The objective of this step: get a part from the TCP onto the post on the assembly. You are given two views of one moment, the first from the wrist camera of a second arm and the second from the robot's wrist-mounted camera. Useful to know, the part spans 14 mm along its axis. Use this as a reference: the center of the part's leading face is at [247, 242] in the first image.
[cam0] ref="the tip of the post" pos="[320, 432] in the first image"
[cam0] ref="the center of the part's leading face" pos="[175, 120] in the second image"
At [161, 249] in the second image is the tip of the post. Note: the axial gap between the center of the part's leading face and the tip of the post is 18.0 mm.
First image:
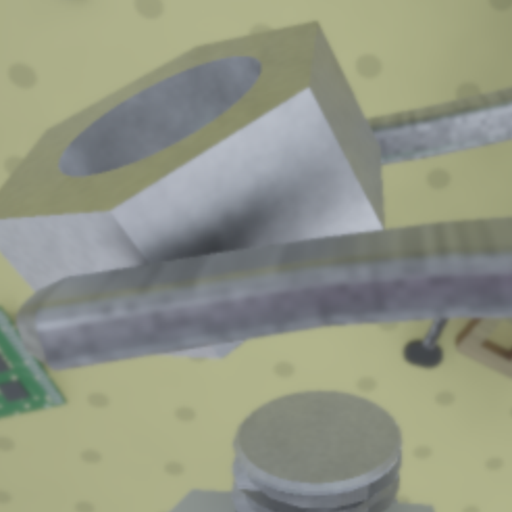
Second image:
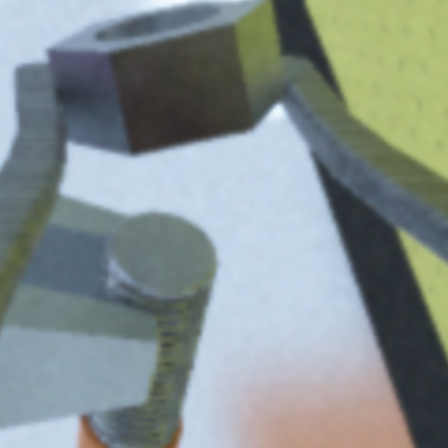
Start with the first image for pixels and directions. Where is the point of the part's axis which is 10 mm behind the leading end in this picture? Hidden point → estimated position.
[186, 148]

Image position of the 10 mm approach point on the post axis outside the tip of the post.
[327, 335]

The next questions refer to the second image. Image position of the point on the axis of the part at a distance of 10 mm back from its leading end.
[161, 49]

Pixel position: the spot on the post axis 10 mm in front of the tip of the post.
[170, 200]

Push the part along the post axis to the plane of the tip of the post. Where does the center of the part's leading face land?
[159, 211]

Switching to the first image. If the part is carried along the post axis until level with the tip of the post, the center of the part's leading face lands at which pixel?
[240, 424]

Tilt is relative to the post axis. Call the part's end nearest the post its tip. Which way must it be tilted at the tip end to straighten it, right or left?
left

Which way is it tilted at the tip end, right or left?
right

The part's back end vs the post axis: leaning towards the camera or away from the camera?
Towards

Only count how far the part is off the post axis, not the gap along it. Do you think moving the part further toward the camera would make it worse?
No

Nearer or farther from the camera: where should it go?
nearer
